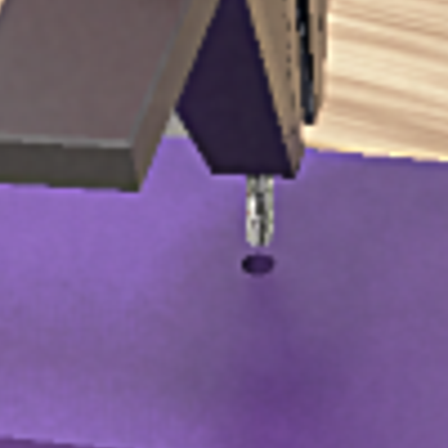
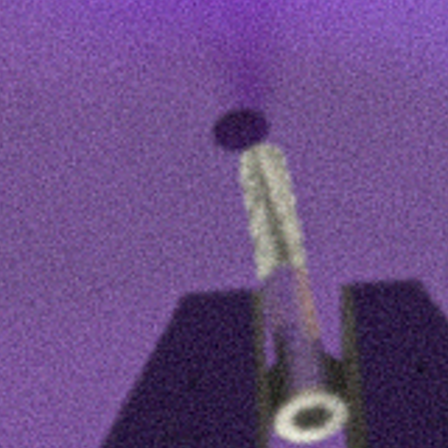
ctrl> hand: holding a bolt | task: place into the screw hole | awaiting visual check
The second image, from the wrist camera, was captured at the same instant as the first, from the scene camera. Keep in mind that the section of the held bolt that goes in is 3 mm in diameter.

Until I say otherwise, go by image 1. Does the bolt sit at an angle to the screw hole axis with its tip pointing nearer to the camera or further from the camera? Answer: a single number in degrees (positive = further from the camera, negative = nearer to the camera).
-1

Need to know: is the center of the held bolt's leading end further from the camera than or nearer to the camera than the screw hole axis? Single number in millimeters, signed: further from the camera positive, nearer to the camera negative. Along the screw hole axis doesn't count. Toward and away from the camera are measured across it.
1.0
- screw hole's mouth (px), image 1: (258, 264)
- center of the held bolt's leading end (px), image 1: (259, 238)
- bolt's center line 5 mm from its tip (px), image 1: (259, 203)
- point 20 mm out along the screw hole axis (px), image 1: (251, 119)
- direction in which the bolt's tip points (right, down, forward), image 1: [0.01, 0.74, 0.68]
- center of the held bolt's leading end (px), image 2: (261, 159)
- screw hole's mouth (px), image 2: (240, 130)
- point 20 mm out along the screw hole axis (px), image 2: (280, 379)
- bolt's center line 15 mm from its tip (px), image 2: (298, 352)
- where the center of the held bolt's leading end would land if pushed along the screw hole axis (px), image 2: (256, 128)
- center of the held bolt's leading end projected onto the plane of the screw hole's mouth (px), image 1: (260, 258)

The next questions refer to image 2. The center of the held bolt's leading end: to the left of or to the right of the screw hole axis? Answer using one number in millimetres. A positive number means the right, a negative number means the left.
1.0

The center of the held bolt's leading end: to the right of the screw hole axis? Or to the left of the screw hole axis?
right
